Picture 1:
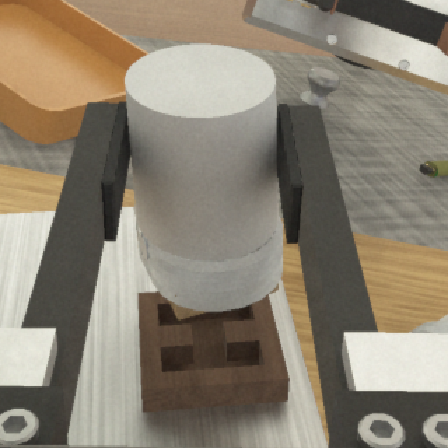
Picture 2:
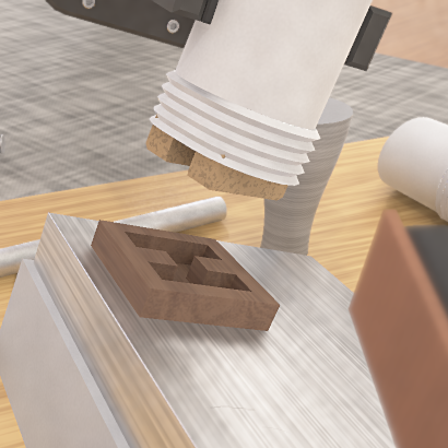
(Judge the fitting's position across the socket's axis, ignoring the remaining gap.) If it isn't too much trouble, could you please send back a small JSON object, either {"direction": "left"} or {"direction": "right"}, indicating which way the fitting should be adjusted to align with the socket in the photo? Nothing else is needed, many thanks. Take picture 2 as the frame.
{"direction": "right"}
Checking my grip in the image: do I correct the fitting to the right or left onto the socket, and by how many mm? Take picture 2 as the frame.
Right, 2 mm
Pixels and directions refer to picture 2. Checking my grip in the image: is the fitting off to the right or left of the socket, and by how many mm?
Left, 2 mm
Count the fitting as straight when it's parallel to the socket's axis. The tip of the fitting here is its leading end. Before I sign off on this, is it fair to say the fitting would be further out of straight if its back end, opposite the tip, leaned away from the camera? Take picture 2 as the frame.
Yes
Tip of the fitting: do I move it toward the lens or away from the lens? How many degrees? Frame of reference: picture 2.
Away from the lens, 2.3°
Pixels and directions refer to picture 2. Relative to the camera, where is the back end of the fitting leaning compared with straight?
Away from the camera
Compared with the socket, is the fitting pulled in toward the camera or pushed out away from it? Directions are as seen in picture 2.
Pushed out
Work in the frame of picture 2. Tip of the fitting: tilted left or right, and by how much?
Left by 1.5°
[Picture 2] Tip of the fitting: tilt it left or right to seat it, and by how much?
Right by 1.5°
